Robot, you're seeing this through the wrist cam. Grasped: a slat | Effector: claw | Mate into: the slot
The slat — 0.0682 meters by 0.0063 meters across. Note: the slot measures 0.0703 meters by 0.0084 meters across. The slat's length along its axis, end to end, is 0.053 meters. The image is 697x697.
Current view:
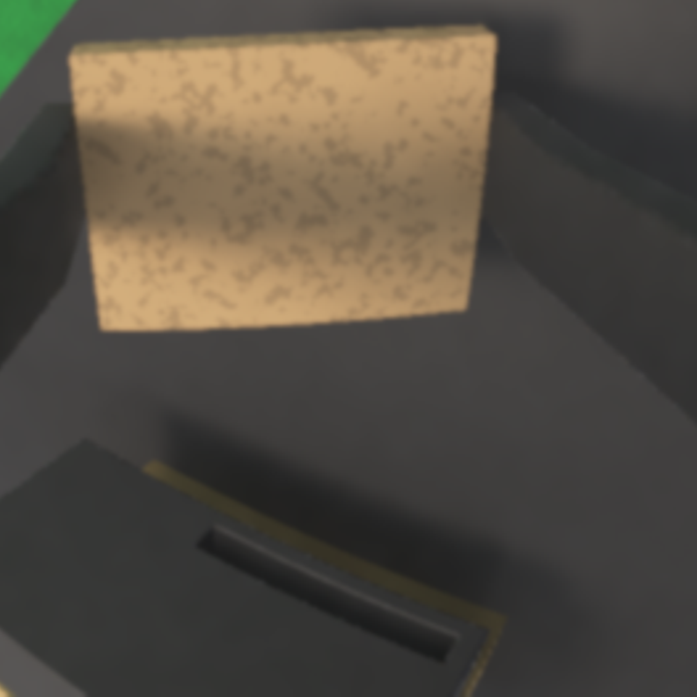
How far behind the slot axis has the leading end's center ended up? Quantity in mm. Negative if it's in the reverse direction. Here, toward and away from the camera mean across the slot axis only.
4.2

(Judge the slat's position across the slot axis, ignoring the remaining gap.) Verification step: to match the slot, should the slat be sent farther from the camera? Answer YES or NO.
NO

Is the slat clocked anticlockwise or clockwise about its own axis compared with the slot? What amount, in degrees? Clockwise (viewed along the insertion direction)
Anticlockwise, 36.6°

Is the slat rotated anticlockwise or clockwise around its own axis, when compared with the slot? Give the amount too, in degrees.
Anticlockwise, 36.6°

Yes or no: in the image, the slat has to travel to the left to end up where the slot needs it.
No

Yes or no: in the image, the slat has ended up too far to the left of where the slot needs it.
Yes

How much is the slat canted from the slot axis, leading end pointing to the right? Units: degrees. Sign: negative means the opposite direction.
0.9

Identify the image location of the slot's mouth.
(321, 593)

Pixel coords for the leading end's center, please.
(285, 314)

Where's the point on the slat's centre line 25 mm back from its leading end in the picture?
(287, 197)

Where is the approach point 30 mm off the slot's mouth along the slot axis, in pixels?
(333, 517)

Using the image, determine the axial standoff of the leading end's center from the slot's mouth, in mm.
82.3 mm

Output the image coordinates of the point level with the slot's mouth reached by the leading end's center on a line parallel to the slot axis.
(268, 576)

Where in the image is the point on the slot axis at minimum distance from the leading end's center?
(356, 331)
